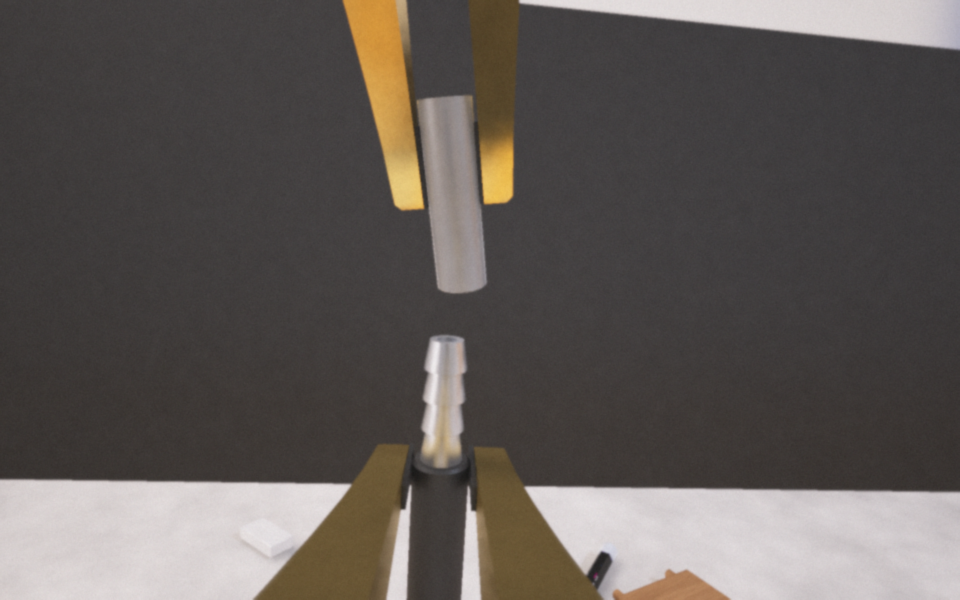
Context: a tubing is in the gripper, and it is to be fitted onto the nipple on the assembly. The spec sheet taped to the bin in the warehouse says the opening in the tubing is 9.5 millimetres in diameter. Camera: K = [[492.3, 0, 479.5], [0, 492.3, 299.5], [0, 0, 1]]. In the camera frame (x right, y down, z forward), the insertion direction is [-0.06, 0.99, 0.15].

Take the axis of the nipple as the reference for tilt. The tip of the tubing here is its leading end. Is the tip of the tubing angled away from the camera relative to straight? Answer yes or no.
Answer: yes

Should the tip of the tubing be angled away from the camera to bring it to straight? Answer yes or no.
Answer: no

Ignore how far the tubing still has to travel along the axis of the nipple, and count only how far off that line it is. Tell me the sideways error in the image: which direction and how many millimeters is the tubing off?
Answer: Right, 3 mm

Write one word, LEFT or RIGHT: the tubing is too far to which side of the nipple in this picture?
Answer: RIGHT

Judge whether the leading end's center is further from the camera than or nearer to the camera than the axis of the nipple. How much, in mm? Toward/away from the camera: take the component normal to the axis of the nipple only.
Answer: 30 mm further

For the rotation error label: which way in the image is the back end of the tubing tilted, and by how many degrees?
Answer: Left, 8°

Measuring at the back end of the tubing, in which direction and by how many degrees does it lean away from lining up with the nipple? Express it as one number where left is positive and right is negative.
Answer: +8°

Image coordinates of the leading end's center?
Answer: [462, 285]

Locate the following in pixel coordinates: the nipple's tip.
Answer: [447, 339]

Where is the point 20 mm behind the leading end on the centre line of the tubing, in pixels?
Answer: [455, 210]

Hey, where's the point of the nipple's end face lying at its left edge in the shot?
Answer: [430, 338]

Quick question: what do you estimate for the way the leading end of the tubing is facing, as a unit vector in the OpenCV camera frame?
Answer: [0.08, 0.94, 0.34]

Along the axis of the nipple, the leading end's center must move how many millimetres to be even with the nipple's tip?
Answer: 8 mm

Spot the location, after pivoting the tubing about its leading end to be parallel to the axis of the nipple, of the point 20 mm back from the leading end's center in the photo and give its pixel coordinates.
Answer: [466, 209]

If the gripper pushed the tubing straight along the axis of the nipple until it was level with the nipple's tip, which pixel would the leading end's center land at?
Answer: [460, 313]
